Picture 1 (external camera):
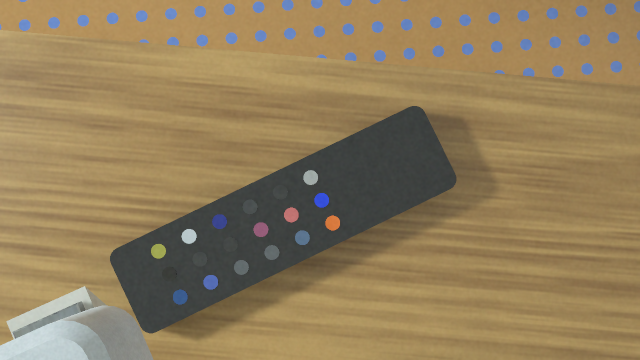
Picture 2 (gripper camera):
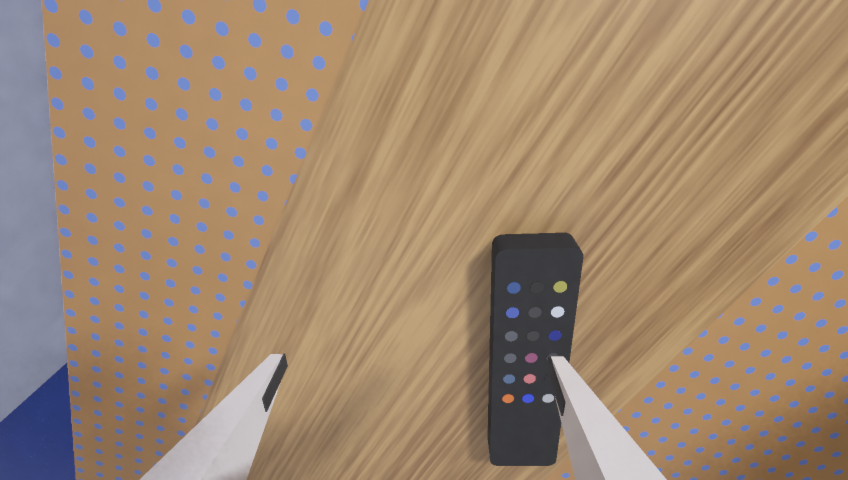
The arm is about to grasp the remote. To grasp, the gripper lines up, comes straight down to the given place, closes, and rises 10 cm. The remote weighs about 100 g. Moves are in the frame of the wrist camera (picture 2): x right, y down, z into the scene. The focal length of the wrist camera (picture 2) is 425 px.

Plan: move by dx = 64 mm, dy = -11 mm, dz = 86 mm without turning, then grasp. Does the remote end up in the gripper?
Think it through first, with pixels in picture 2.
Open fingertips: (448, 297) and (617, 297)
Their height above the table: 4 mm
Way in: clear.
The fingers overlap it by 13 mm from their tips.
Width at the pads: 43 mm
Once gripped, the pads press on it head-on.
Weight: about 100 g
Center of mass: (527, 362), 45 mm horizontally from the middle of where it's gripped
The pads can hold that.
Answer: Yes.
